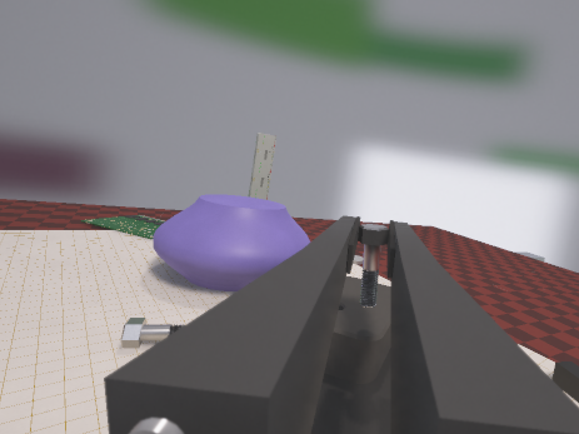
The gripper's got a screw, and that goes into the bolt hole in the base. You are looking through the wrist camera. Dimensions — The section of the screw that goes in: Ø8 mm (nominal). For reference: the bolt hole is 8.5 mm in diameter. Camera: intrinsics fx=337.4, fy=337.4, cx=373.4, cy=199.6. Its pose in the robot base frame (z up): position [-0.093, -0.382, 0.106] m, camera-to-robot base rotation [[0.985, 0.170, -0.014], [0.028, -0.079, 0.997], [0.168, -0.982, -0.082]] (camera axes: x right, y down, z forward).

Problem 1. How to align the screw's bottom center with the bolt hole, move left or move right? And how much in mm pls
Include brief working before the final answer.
Bottom at (367,304), bolt hole at (336,305)
Gap along the axis ≈ 11.9 mm
Pushed straight in, it lands at (363,329)
Its miss has a component of 30.7 px right
Scale that way ≈ 2.01 px/mm
Offset = 30.7 / 2.01 = 15.3 mm
So: 15.3 mm left
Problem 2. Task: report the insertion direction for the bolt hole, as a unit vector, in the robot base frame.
[0.00, 0.00, -1.00]
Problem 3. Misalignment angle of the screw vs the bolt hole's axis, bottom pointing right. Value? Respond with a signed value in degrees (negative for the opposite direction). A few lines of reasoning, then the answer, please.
Bottom at (367,304)
30 mm back along its center line: (372,241)
If it were straight, that would be at (378,241)
The difference has a component of 5.9 px left
At about 2.19 px/mm, that's 5.9 / 2.19 = 2.7 mm
Its top leans asin(2.7 / 30) = 5° that way, so its bottom points right
So: 5
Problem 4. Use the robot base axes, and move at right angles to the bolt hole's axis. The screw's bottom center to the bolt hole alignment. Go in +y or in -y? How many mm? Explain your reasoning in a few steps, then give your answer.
Move right ≈ -15.3 mm, along [1.00, 0.03, 0.00]
Move away from the camera ≈ 21.2 mm, along [-0.03, 1.00, 0.00]
y: -15.3 × 0.03 + 21.2 × 1.0 = 20.7 mm
So: 20.7 mm +y
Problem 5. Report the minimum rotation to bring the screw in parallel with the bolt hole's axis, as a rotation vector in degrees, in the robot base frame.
[0, 5, 0]
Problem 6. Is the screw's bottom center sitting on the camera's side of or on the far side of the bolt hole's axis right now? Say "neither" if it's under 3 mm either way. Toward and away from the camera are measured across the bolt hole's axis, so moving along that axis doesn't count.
Camera's side
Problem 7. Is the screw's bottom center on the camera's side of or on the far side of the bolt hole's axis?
Camera's side
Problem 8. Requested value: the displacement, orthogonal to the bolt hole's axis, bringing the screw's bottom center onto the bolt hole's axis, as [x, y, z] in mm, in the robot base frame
[-15.9, 20.7, 0.0]
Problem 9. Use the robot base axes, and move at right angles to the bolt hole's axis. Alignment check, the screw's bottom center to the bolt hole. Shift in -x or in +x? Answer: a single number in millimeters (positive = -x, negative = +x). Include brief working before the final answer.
Move right ≈ -15.3 mm, along [1.00, 0.03, 0.00]
Move away from the camera ≈ 21.2 mm, along [-0.03, 1.00, 0.00]
x: -15.3 × 1.0 + 21.2 × -0.03 = -15.9 mm
So: 15.9
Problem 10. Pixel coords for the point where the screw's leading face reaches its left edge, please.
(359,304)
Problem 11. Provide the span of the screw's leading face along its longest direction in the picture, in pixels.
16
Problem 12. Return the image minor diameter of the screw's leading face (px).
6
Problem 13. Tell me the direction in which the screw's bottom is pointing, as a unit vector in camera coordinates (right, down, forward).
[-0.08, 0.99, 0.07]
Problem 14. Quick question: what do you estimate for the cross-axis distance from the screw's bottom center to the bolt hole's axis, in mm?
26.1
